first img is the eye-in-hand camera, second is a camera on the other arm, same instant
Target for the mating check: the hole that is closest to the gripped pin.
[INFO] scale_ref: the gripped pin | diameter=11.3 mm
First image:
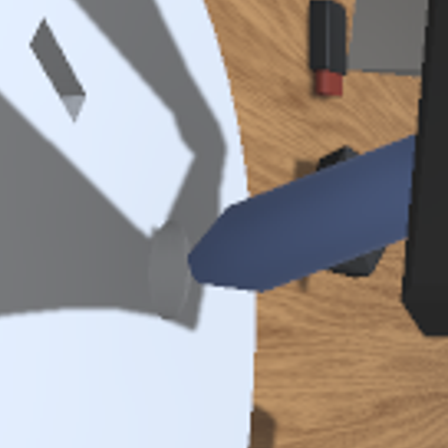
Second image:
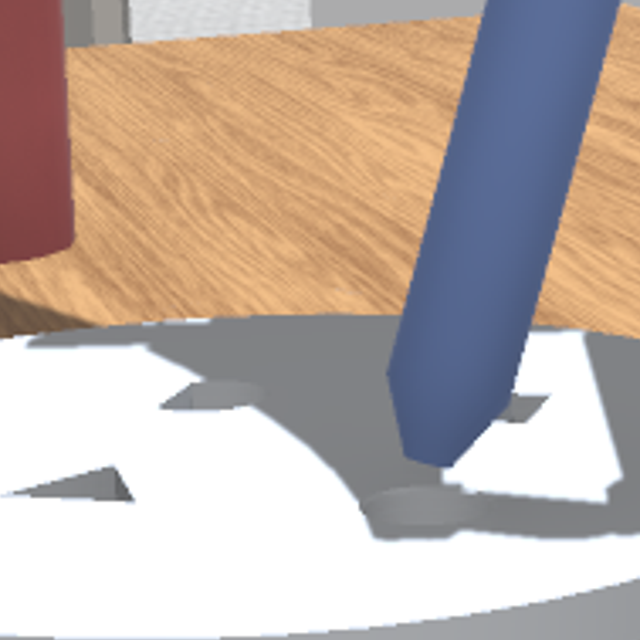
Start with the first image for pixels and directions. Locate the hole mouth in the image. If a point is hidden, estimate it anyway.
(170, 270)
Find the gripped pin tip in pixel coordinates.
(197, 267)
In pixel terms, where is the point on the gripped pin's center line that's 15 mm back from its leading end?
(309, 224)
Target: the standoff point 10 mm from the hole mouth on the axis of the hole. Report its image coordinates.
(251, 269)
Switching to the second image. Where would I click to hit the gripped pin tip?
(427, 462)
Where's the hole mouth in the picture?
(427, 504)
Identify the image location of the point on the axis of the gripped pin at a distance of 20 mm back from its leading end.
(487, 243)
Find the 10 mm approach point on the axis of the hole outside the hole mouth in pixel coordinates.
(425, 396)
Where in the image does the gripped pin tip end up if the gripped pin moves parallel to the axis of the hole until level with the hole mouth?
(428, 502)
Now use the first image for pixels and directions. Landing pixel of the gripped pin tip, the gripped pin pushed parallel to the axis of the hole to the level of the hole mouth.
(168, 267)
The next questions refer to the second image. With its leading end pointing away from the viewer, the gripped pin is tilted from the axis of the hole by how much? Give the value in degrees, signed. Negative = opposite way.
-12
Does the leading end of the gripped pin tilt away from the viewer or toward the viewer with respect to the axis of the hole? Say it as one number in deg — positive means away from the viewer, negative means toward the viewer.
-12
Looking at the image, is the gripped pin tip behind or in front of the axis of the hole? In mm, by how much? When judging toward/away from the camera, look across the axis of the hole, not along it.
Behind, 1 mm
